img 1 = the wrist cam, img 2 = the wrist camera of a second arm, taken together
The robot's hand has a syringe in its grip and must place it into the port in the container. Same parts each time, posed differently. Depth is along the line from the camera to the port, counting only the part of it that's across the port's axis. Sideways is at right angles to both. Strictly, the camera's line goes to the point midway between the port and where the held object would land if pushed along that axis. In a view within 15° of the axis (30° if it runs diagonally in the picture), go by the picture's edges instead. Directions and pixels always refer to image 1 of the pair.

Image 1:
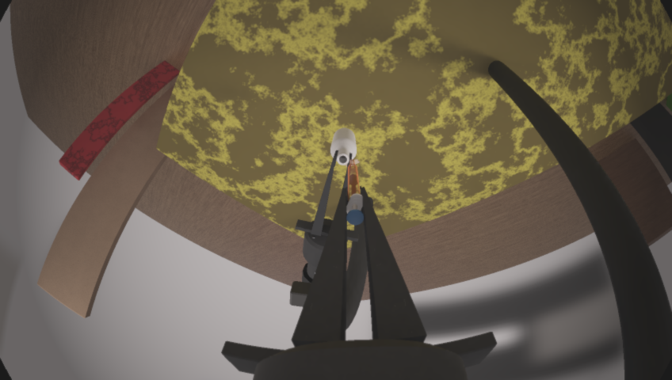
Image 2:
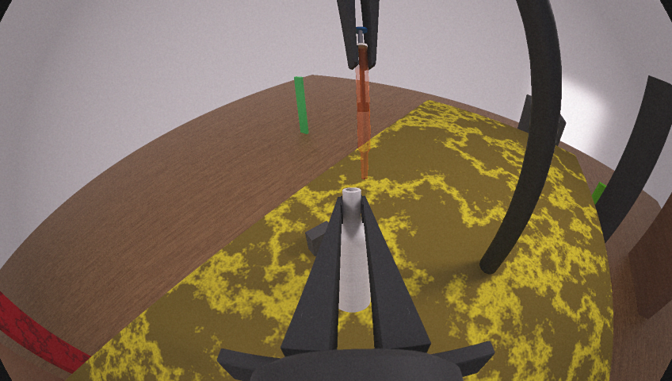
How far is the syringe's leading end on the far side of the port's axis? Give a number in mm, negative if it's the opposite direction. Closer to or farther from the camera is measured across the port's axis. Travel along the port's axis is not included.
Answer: -0.9
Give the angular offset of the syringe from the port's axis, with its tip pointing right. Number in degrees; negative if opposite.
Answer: 0
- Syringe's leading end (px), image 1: (352, 160)
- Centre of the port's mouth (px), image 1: (343, 159)
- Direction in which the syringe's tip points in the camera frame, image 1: [0.05, -0.44, 0.90]

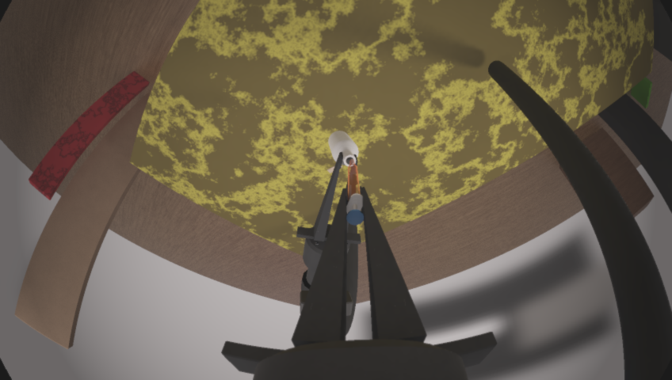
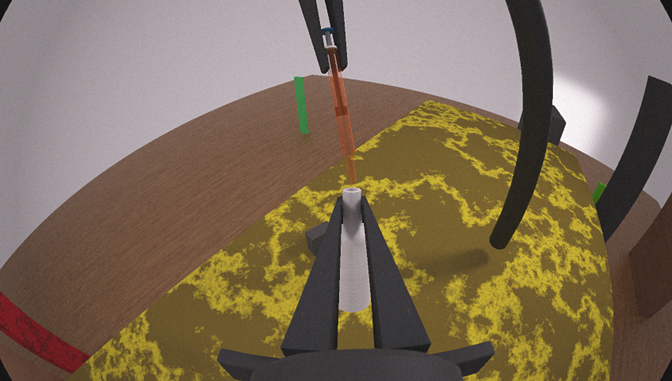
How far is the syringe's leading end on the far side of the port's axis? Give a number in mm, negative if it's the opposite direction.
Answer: -0.5
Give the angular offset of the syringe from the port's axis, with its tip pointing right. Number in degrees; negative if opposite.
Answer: 8
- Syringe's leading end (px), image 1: (352, 160)
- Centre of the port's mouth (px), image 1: (349, 160)
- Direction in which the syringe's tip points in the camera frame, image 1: [0.05, -0.44, 0.90]

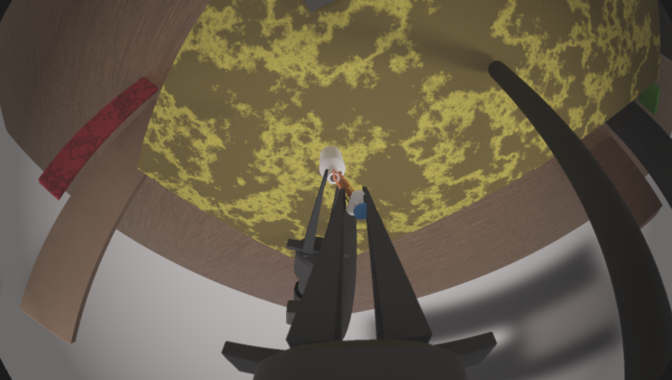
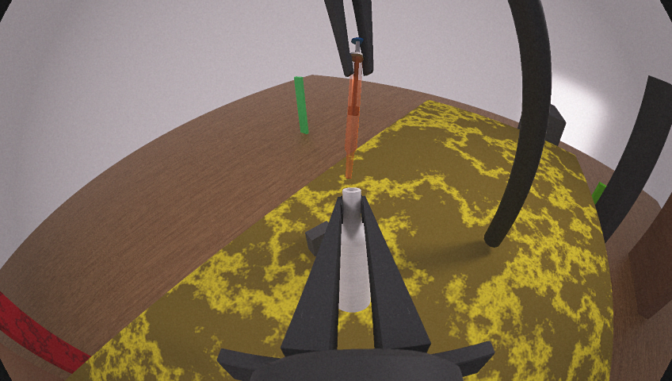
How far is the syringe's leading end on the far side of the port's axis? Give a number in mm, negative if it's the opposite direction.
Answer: -10.6
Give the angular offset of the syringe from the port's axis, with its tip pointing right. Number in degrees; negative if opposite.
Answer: -7
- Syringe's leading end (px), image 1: (333, 171)
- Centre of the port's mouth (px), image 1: (333, 178)
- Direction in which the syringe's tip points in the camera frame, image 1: [-0.17, -0.31, 0.94]

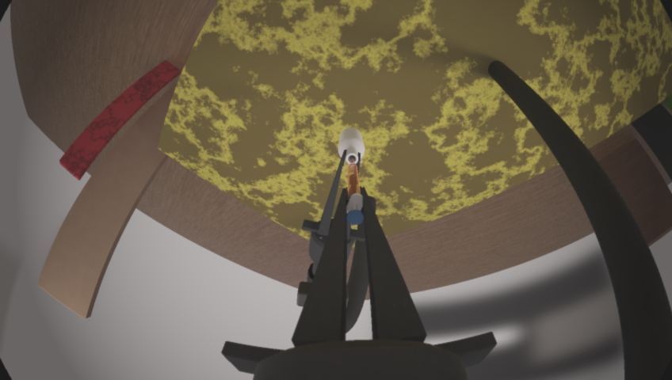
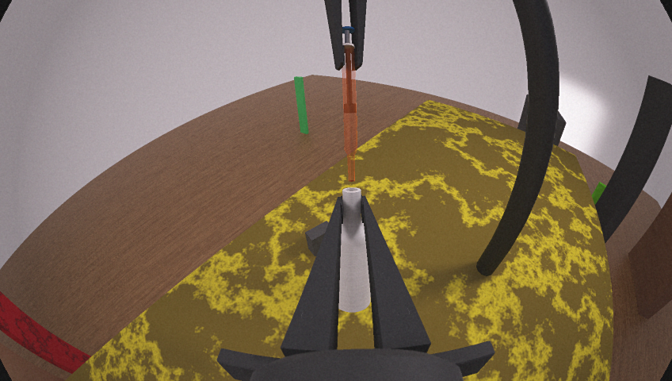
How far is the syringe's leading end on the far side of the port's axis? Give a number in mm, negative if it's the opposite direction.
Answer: 0.0
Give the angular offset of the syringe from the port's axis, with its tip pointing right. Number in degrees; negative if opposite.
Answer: 0
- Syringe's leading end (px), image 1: (352, 160)
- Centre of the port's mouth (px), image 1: (352, 159)
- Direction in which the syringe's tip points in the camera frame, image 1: [0.05, -0.44, 0.90]

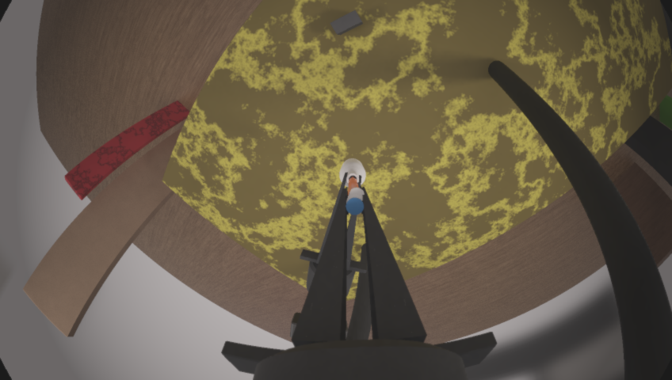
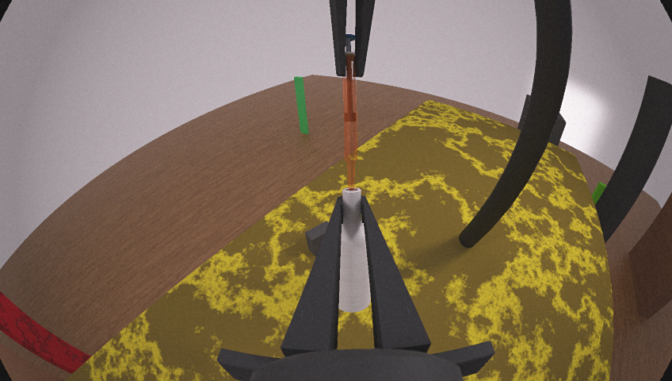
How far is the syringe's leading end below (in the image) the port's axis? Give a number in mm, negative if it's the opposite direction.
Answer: -0.4
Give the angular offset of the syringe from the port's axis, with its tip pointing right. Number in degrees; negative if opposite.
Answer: 0
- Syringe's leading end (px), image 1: (352, 179)
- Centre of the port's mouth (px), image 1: (352, 179)
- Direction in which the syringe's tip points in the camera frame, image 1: [0.06, -0.20, 0.98]
